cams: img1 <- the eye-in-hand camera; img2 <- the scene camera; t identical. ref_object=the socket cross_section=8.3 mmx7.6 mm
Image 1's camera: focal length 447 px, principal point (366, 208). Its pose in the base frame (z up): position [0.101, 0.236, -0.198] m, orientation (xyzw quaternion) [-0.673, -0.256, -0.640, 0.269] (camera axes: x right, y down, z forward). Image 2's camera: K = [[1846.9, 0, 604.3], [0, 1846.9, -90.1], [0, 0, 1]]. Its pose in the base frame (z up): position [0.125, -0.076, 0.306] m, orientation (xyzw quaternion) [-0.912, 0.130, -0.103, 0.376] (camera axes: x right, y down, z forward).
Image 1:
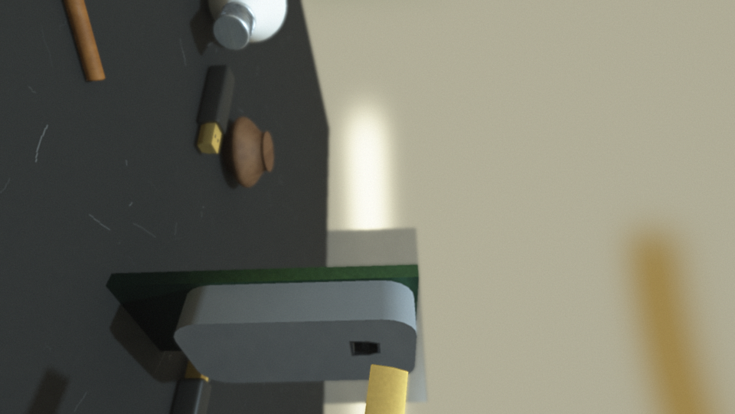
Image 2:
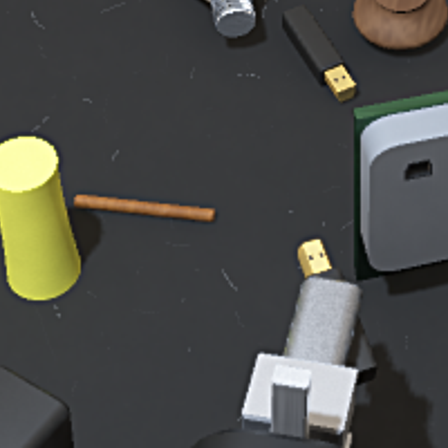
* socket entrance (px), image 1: (365, 348)
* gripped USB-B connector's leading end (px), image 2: (309, 246)
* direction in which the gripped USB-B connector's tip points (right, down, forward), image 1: [0.14, -0.79, 0.59]
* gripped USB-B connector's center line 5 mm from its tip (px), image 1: (386, 398)
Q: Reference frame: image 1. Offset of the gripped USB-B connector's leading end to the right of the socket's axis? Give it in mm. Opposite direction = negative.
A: 5.7
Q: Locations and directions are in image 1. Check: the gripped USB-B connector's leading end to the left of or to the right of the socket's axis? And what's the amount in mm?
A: 5.7 mm right
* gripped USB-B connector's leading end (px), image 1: (389, 372)
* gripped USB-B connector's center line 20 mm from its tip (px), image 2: (330, 299)
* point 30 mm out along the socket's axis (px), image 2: (441, 239)
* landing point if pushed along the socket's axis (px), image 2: (293, 182)
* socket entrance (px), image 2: (418, 169)
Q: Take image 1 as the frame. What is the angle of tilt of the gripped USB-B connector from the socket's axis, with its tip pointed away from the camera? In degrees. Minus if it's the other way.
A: -7
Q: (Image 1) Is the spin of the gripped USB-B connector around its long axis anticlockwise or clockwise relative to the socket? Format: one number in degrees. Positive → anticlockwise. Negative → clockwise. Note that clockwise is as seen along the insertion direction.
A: -3
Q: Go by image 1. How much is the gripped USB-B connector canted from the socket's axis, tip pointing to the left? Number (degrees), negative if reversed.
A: -8
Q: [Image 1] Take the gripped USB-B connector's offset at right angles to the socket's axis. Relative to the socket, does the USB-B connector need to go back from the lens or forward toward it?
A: Back from the lens, 43.3 mm.
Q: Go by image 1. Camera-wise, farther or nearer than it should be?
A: Nearer
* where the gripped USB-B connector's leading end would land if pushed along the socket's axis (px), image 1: (385, 264)
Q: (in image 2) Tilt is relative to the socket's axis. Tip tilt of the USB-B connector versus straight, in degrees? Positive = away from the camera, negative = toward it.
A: -9°
